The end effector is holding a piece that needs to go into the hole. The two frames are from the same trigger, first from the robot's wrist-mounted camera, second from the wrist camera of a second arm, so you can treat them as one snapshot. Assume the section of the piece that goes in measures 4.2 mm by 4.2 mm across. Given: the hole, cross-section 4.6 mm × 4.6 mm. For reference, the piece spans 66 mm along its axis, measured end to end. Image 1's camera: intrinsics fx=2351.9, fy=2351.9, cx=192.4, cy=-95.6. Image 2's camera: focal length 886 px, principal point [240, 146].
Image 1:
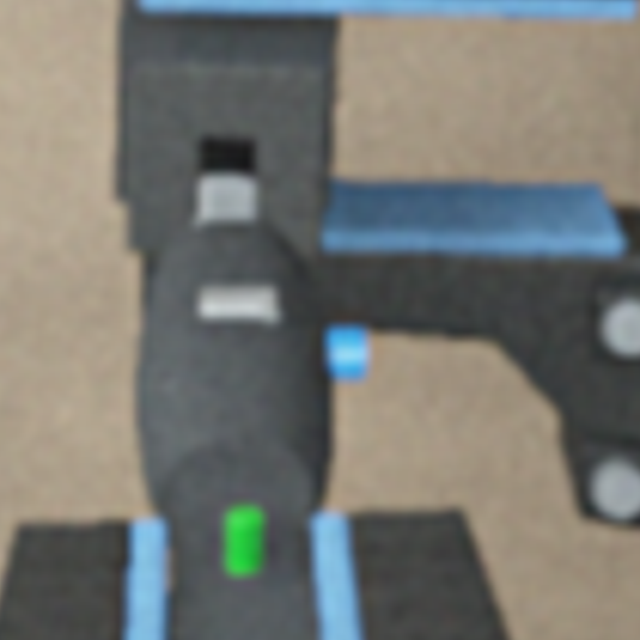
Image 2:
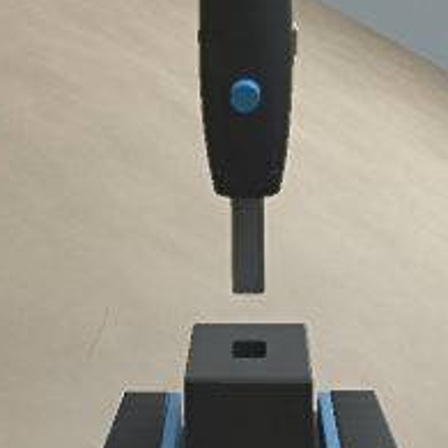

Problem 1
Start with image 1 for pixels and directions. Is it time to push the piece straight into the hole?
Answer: Yes. It's lined up and straight, so slide it straight in.
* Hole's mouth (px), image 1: [227, 163]
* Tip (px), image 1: [227, 203]
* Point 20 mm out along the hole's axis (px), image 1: [228, 262]
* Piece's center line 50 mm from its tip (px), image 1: [240, 538]
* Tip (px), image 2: [248, 287]
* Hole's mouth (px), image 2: [249, 349]
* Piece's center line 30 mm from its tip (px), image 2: [245, 51]
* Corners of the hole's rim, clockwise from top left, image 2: [232, 341], [266, 340], [266, 357], [230, 357]
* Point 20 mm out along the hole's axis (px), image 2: [247, 201]
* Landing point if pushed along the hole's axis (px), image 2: [249, 349]
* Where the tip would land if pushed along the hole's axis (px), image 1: [227, 163]
